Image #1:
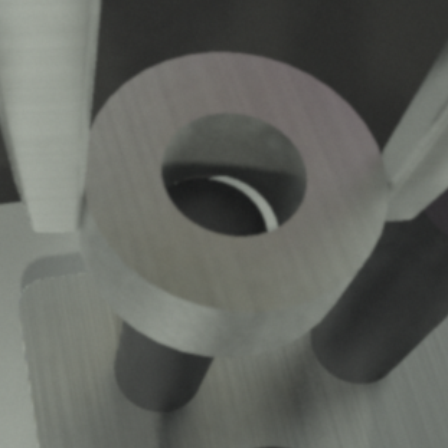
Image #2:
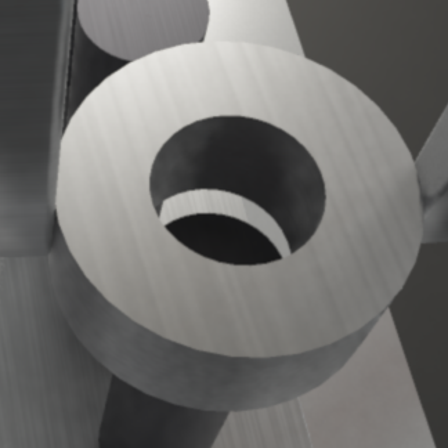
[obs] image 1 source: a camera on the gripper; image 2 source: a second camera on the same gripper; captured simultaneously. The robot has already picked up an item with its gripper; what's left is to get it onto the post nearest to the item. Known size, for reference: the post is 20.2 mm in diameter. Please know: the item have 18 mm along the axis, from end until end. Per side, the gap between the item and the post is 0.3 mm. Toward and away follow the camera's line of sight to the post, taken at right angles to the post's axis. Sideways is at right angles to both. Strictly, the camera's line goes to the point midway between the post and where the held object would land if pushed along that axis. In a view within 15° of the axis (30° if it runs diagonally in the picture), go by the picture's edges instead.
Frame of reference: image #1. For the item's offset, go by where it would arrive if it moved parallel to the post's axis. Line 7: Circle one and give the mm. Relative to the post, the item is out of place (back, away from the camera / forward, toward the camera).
Forward, toward the camera, 1.2 mm
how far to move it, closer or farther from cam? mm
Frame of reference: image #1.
farther, 1.2 mm
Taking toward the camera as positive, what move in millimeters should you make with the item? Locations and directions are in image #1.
-1.2 mm
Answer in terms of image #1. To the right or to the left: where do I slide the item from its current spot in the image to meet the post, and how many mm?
To the left, 1.0 mm
